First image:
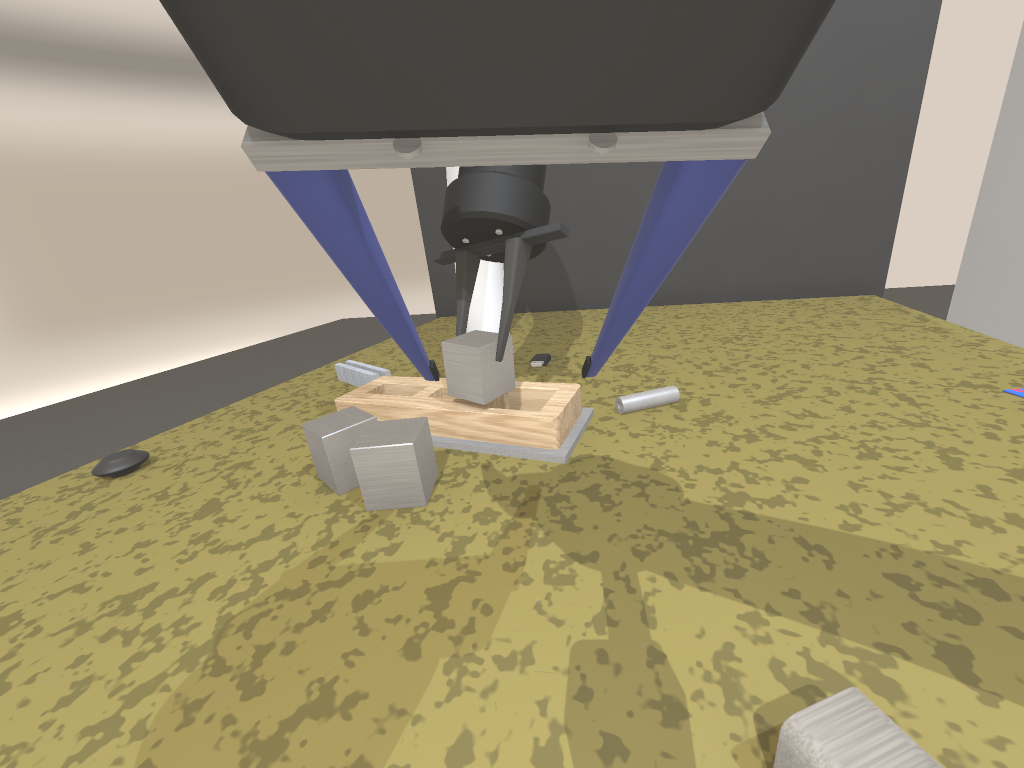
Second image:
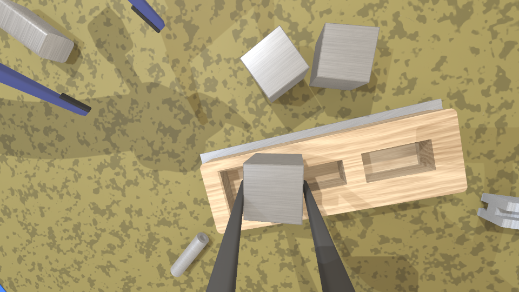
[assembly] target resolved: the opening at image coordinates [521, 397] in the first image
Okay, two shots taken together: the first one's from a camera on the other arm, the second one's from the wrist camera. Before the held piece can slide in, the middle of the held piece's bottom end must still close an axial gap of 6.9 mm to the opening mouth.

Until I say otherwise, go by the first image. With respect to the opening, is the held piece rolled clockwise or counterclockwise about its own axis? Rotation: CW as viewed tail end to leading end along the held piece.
clockwise
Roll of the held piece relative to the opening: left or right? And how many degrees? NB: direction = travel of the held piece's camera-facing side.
13° left
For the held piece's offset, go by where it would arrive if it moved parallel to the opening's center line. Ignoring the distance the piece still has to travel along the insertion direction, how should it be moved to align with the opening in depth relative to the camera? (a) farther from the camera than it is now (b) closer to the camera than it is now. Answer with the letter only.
b
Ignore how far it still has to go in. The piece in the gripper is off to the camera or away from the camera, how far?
Away from the camera, 4.6 mm.
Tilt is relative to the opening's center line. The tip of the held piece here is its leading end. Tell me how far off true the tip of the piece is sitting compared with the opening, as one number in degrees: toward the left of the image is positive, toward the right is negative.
3°
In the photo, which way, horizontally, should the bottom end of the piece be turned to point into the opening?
Right
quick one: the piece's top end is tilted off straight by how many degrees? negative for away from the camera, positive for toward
+3°
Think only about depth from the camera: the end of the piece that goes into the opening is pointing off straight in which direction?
Away from the camera
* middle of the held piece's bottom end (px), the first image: (482, 391)
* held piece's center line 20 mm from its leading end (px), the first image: (479, 367)
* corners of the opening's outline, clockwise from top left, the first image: (483, 406), (507, 386), (557, 388), (538, 410)
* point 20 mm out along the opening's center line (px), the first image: (518, 372)
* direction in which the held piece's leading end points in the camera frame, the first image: [0.06, 0.92, 0.38]
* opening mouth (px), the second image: (249, 191)
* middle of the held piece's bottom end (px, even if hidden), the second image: (278, 175)
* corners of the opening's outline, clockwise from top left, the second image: (219, 172), (267, 162), (279, 210), (231, 218)
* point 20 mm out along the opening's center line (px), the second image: (245, 199)
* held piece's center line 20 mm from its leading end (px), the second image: (275, 183)
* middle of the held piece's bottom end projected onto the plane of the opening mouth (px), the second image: (278, 173)
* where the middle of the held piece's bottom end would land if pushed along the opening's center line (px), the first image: (483, 400)
